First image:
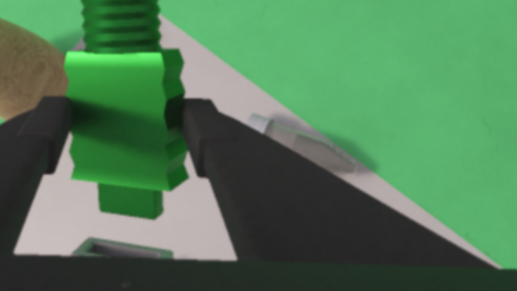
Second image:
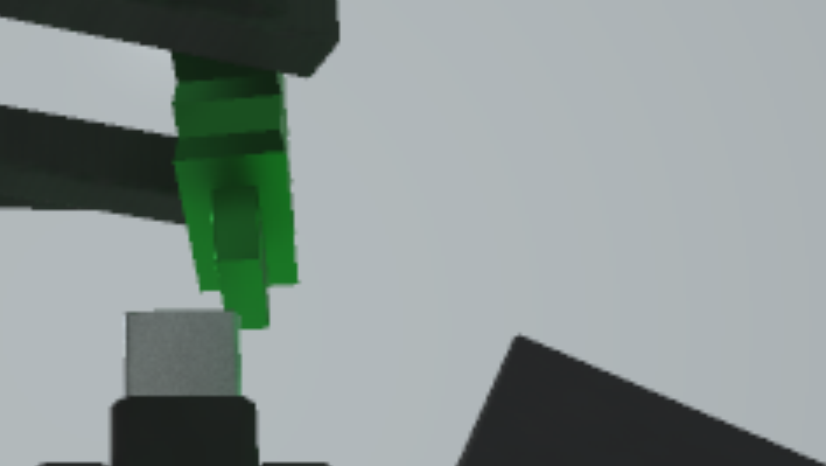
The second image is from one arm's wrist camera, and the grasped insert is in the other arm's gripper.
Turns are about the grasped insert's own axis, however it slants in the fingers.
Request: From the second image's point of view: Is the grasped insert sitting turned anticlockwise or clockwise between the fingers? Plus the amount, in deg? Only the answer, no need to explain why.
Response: Anticlockwise, 28°

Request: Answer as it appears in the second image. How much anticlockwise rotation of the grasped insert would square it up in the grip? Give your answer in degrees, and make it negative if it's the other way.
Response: -28

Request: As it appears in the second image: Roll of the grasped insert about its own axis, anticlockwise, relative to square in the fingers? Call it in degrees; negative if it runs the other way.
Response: 28
